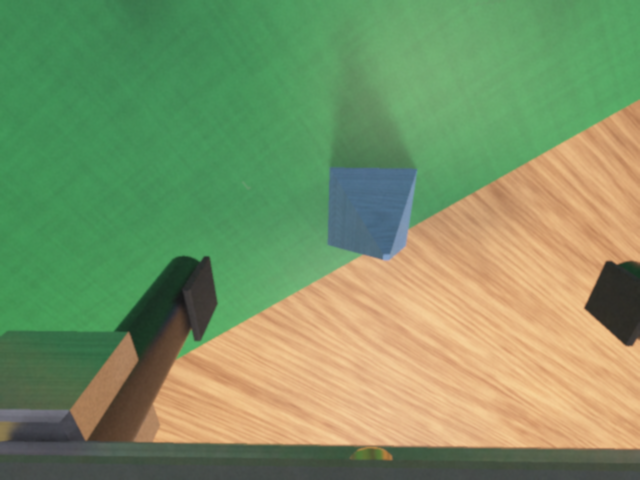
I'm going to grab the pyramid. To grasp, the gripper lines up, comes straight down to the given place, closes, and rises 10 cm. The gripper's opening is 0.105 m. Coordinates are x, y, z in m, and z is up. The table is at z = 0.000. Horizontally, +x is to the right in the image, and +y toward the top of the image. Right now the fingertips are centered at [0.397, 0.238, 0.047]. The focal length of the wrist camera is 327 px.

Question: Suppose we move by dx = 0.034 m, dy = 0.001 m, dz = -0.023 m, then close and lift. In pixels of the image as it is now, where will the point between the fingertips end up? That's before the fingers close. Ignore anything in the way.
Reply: [490, 241]

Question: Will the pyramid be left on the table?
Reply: No
